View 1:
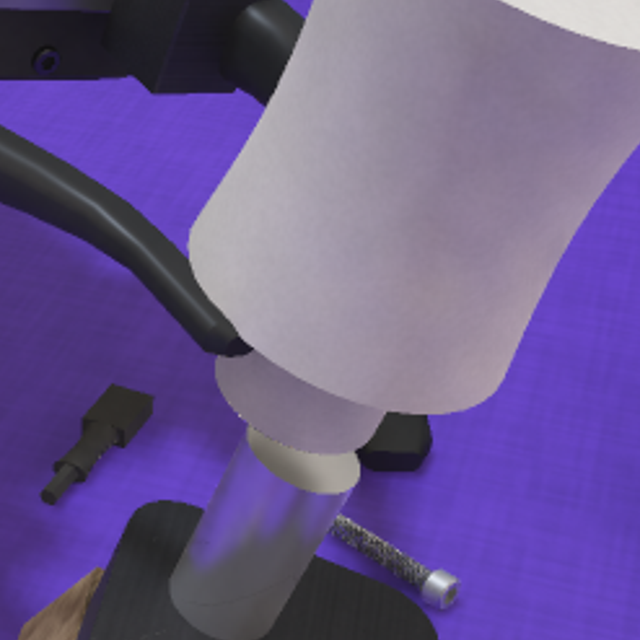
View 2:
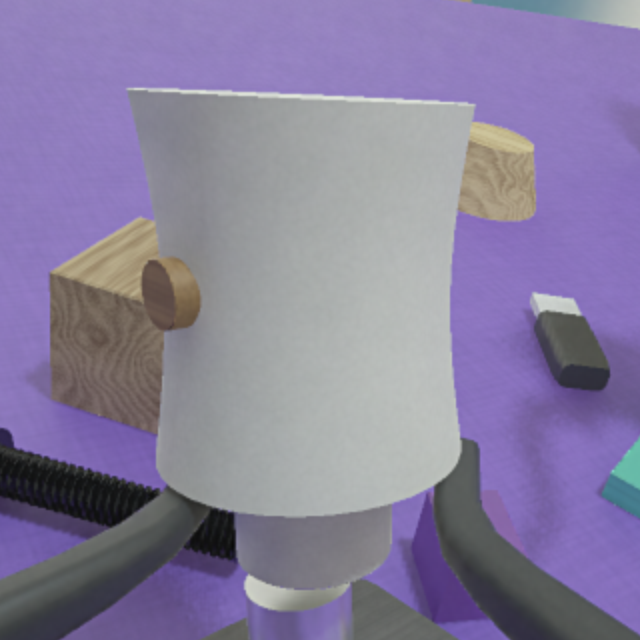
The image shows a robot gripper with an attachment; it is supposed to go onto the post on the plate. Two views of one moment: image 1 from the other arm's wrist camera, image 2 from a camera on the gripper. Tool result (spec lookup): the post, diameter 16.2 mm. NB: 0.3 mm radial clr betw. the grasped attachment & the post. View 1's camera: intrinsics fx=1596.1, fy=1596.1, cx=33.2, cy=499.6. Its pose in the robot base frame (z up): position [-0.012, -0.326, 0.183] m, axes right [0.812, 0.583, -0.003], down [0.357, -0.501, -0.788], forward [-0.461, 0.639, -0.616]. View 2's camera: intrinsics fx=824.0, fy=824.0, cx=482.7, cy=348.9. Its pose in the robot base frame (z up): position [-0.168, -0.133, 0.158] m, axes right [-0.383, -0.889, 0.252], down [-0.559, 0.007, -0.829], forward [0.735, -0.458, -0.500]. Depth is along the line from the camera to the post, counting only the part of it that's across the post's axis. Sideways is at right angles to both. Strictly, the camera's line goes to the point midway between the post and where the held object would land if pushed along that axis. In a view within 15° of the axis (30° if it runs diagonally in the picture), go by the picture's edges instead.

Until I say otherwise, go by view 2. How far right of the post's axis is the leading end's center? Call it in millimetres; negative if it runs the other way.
2.6
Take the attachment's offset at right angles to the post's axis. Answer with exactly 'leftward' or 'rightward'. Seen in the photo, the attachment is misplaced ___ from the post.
rightward
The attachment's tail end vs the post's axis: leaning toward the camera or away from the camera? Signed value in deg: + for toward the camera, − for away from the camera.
-1
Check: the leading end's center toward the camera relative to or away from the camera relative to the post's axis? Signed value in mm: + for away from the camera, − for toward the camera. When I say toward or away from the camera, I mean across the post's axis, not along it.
-3.8
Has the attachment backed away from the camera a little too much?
No
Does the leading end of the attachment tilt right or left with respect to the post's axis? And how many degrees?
left, 1°
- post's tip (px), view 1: (303, 451)
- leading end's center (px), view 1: (294, 394)
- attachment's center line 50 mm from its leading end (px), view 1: (479, 58)
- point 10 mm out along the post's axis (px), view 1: (335, 394)
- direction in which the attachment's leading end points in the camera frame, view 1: [-0.29, 0.69, 0.67]
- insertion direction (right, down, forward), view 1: [-0.29, 0.71, 0.65]
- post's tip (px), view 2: (299, 579)
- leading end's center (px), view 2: (315, 547)
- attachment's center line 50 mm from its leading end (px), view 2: (310, 209)
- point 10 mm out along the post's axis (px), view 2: (296, 522)
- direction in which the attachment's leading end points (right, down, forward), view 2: [-0.05, 0.95, 0.30]
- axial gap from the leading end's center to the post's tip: 7.7 mm
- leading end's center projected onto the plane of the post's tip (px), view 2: (317, 591)
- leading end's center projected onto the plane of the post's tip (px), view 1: (271, 438)
